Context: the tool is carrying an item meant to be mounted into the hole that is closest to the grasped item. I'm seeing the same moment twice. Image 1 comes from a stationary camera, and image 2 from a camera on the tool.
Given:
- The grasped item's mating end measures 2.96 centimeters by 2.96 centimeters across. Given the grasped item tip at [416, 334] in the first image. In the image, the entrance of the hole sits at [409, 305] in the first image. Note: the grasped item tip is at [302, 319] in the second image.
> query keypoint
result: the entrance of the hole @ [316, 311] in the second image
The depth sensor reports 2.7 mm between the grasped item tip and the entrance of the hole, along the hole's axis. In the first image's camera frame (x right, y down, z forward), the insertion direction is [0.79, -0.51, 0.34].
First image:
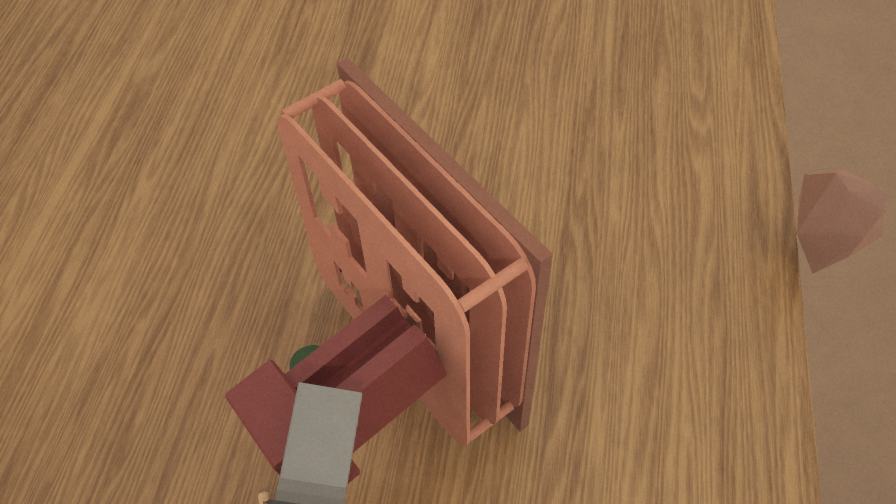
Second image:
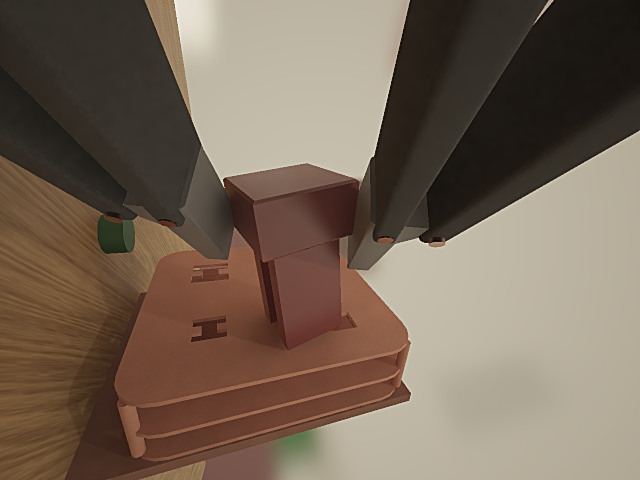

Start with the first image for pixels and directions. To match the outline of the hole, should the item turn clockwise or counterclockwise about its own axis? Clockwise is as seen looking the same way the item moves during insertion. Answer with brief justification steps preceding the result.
Across its tip, its midline runs from [396, 314] to [437, 356]
Matched to the hole, that would run from [395, 310] to [439, 359]
So it's rolled about 11° counterclockwise
=> clockwise
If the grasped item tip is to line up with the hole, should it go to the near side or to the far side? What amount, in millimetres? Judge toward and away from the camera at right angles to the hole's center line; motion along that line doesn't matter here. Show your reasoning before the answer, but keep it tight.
The first image: tip at [416, 334], hole at [409, 305]
The second image: tip at [302, 319], hole at [316, 311]
Let g be the gap along the axis, d the offset away from the first image's camera, and s the offset downward in the first image
s ≈ 11.4 mm
In the first image it looks 4.2 mm out along the axis: 0.96 g + 0.27 d = 4.2
In the second image it looks -7.2 mm across the axis (right is positive): -1.0 d - 0.09 s = -7.2
Solving: g = 2.6 mm, d = 6.2 mm
=> 6.2 mm to the near side
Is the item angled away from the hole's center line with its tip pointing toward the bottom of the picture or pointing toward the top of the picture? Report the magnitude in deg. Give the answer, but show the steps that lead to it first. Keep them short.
Tip at [416, 334]
50 mm back along its center line: [319, 413]
If it were straight, that would be at [313, 404]
The difference has a component of 10.9 px toward the bottom of the picture
At about 2.55 px/mm, that's 10.9 / 2.55 = 4.3 mm
Its rear end leans asin(4.3 / 50) = 5° that way, so its tip points toward the top of the picture
=> 5 deg up
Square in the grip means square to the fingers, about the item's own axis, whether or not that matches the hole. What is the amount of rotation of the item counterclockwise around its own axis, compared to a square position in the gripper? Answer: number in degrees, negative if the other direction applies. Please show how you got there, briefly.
Across its tip, its midline runs from [396, 314] to [437, 356]
Square in the fingers, that would run from [393, 307] to [439, 362]
So it's rolled about 31° counterclockwise
=> +31
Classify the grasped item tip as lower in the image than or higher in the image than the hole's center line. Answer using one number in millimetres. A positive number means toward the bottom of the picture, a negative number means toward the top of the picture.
+11.4
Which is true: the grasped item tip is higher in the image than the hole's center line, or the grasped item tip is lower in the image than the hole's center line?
lower
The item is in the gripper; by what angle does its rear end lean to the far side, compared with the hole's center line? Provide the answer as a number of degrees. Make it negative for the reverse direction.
+7
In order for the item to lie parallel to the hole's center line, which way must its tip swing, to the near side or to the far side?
far side
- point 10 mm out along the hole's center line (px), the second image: [318, 296]
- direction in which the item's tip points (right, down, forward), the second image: [0.06, 0.89, 0.45]
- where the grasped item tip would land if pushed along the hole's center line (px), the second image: [301, 323]
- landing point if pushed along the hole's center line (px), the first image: [421, 331]
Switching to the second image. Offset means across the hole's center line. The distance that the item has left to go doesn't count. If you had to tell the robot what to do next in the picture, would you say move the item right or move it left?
I'd say move it right.
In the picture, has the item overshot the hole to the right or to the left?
It has overshot to the left.
